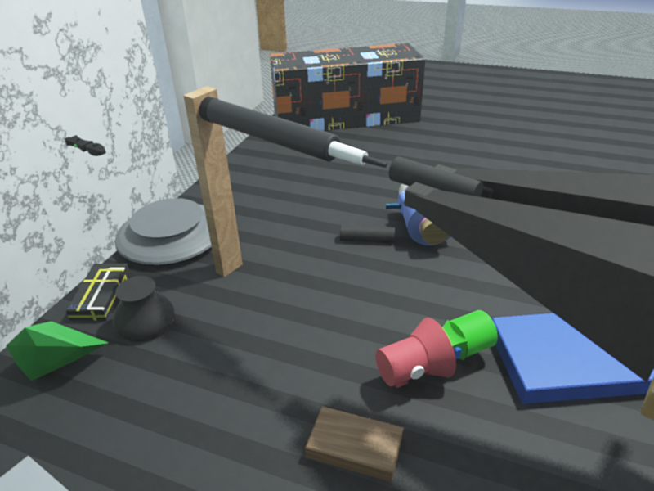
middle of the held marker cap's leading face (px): (394, 168)
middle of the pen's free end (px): (386, 165)
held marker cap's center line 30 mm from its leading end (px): (462, 190)
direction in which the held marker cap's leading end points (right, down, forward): [-0.78, -0.35, 0.52]
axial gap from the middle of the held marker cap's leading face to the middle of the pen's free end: 4 mm
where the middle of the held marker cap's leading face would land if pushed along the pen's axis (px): (386, 165)
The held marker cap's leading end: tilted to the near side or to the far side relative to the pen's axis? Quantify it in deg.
0°
